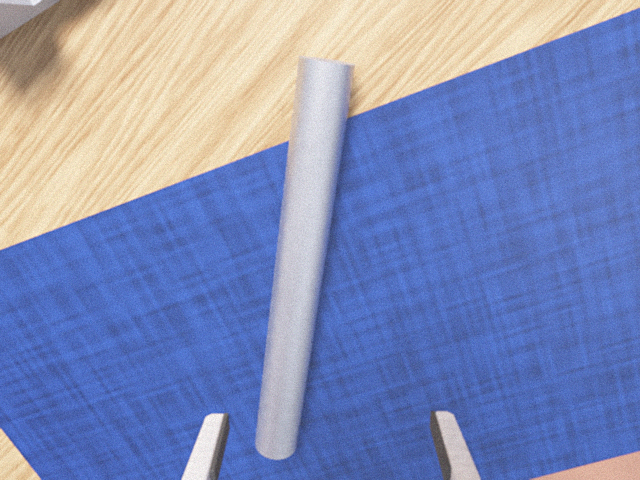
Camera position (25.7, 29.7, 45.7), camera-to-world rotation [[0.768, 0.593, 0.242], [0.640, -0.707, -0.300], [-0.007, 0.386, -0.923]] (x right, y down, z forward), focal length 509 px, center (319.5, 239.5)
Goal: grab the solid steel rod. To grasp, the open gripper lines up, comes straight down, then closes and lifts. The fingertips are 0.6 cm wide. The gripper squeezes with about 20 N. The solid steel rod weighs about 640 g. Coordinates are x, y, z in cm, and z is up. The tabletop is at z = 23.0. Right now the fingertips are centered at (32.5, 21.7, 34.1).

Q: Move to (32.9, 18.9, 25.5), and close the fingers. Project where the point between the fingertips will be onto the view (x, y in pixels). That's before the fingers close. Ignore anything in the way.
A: (292, 329)

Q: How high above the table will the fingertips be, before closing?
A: 2.5 cm

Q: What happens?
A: The fingers miss it, and close on air.
